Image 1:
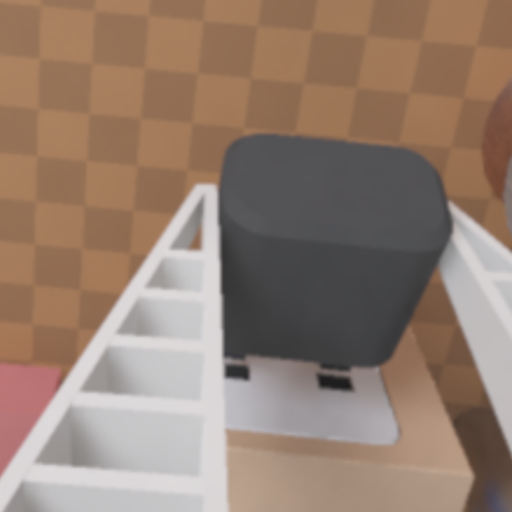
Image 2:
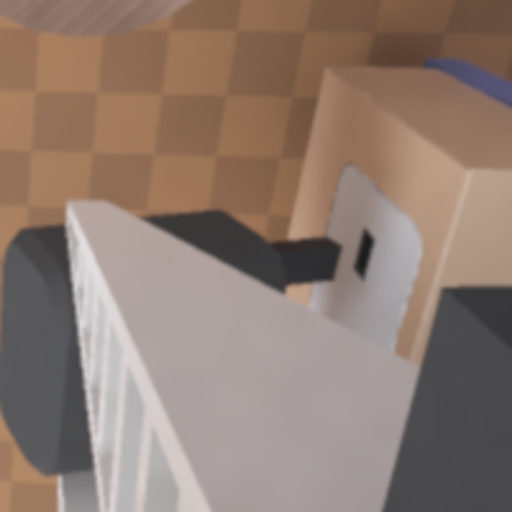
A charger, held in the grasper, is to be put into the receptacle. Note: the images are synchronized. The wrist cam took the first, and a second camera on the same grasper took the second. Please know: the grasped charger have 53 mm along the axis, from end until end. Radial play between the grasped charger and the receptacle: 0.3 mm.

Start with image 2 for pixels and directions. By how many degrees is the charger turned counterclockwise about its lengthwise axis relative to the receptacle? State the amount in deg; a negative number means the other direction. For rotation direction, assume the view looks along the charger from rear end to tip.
0
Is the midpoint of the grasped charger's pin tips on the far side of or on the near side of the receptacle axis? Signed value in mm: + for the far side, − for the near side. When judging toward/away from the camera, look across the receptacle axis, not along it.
1
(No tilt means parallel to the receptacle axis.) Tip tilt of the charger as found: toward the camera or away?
As found, the tip is tilted 18° away from the camera.
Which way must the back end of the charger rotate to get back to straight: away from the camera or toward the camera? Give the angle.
Away from the camera, 18°
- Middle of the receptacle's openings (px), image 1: (283, 376)
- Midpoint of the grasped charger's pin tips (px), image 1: (281, 358)
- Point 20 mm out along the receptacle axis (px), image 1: (299, 297)
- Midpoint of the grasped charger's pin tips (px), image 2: (317, 316)
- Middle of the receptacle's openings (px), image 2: (347, 314)
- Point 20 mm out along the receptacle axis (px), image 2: (224, 307)
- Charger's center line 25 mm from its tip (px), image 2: (183, 334)
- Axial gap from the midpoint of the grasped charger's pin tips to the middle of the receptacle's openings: 4 mm
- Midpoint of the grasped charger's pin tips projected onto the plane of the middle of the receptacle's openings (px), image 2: (345, 318)
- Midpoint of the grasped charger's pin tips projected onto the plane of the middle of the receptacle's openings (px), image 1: (278, 375)
